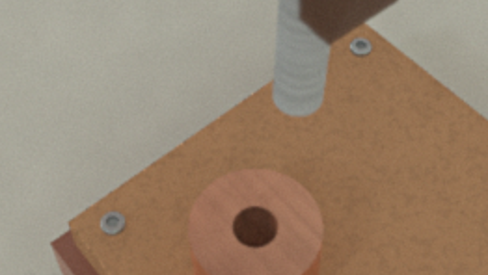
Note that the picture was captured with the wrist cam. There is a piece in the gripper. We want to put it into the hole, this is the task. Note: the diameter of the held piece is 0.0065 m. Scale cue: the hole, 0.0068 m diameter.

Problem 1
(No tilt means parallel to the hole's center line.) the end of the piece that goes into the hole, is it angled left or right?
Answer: left
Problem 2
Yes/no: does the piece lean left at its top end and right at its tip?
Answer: no
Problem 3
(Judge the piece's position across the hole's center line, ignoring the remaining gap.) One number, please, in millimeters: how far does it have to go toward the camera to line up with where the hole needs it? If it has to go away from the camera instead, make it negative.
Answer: +5.5 mm
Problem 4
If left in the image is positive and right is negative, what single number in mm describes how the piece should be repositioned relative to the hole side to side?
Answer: +5.6 mm
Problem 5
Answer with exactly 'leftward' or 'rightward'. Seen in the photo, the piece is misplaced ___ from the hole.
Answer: rightward
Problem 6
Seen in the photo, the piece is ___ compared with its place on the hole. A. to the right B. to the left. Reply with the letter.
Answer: A
